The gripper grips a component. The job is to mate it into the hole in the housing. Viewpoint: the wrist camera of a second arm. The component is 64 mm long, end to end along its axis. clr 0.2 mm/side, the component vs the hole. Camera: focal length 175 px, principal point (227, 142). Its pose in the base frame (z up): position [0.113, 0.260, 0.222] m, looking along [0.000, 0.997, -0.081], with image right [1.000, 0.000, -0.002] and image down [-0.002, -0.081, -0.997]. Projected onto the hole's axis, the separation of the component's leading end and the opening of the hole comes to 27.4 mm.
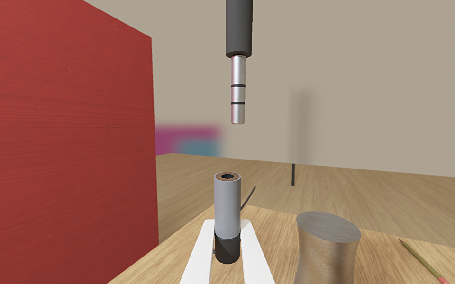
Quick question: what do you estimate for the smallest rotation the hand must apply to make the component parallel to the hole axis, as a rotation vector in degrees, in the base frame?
[0, 0, 0]
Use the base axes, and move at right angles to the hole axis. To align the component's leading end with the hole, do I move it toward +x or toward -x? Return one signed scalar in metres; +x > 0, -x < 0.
-0.0048
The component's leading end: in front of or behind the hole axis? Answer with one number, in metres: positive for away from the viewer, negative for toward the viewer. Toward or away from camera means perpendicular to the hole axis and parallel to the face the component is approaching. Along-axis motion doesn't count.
-0.0048
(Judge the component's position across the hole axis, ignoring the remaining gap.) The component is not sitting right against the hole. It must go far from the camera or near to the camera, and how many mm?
Far from the camera, by 4.8 mm.
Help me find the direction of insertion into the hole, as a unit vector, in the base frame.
[0.00, 0.10, -1.00]
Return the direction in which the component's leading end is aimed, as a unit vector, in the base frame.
[0.00, 0.10, -1.00]
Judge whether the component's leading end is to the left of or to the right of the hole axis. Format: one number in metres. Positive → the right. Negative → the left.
0.0049
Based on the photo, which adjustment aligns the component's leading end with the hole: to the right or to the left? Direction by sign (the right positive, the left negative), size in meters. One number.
-0.0049
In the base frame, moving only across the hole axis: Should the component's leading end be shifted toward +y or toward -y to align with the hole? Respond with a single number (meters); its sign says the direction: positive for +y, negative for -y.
0.0049
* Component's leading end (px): (237, 124)
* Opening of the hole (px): (227, 176)
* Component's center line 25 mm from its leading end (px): (238, 67)
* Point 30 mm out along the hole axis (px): (227, 118)
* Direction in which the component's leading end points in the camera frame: [0.00, 0.98, 0.18]
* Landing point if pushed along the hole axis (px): (237, 180)
